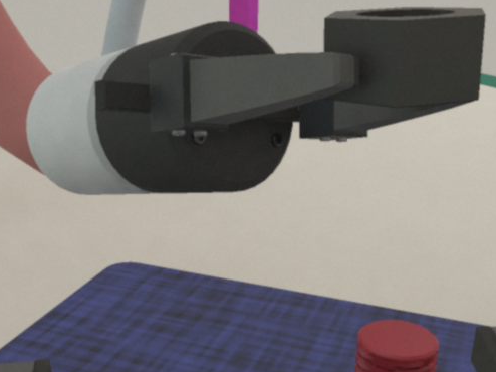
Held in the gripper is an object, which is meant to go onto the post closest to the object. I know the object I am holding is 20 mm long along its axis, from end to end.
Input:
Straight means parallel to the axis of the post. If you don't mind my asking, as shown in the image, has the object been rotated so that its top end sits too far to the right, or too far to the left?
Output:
Its top end sits 3° too far to the left.
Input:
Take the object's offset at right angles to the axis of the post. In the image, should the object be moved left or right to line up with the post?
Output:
Right
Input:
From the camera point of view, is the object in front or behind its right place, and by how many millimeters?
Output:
Behind, 5 mm
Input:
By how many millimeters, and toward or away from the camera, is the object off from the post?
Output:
5 mm away from the camera.
